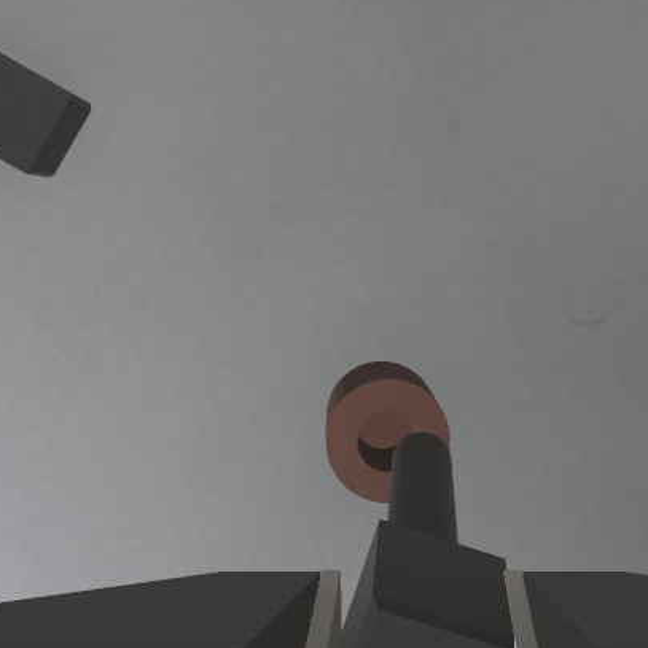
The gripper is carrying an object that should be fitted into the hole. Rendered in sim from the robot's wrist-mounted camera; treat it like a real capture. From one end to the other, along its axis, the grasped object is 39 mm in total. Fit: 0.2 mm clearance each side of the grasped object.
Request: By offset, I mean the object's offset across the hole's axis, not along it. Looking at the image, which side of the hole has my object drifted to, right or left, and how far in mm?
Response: Right, 3 mm
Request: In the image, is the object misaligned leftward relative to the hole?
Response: No
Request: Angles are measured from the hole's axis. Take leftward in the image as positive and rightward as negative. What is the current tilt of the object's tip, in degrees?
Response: -4°
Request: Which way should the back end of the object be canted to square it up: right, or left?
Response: It should be canted right.
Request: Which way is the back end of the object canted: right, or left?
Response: It's canted left.
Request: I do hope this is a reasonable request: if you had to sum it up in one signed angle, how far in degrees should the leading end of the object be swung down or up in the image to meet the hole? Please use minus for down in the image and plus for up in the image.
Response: -6°
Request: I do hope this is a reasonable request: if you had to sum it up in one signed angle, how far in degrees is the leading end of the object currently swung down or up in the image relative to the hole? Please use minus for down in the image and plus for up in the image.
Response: +6°
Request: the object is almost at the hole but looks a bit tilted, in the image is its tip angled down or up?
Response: its tip is angled up.
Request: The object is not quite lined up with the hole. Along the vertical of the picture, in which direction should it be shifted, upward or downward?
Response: Upward
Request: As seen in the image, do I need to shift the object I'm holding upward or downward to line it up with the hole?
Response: upward
